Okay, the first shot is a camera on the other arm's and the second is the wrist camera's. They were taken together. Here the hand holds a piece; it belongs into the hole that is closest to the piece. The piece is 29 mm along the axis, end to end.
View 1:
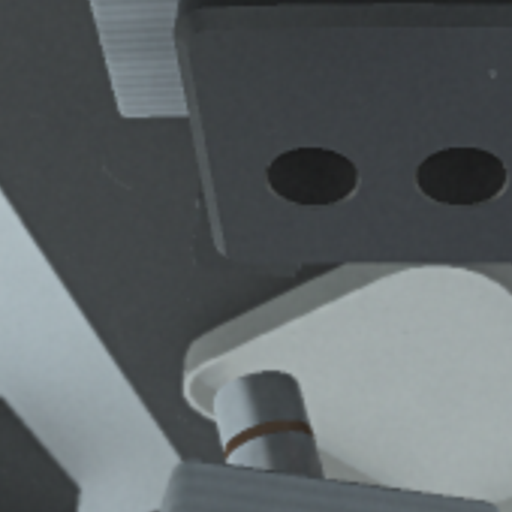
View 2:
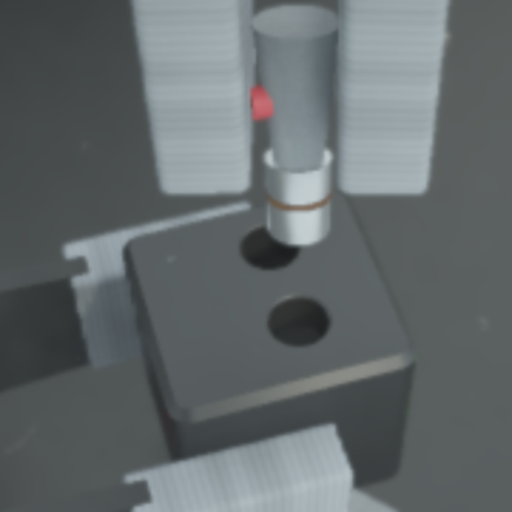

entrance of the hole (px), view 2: (298, 320)
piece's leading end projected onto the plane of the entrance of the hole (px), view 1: (272, 173)
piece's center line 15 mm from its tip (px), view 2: (298, 128)
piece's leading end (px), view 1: (255, 392)
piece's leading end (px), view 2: (299, 228)
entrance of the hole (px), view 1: (312, 179)
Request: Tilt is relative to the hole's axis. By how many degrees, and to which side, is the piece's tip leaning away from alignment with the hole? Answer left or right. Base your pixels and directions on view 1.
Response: 16 degrees, left
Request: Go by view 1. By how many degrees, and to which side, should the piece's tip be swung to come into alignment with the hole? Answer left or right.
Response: 16 degrees, right
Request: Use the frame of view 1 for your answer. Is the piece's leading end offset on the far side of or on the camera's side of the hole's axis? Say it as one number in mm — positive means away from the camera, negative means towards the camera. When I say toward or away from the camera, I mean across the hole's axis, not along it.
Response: -0.6
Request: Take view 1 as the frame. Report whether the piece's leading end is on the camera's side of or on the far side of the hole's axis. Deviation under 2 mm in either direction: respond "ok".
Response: ok
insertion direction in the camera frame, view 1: [0.00, -0.89, 0.45]
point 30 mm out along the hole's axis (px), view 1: (299, 434)
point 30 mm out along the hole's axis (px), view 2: (297, 185)
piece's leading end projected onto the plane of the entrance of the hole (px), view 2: (299, 342)
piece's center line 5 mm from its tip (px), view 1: (268, 441)
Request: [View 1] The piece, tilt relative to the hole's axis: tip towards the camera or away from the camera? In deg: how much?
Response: towards, 3 degrees
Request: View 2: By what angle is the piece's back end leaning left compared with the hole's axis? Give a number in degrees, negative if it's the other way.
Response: 0
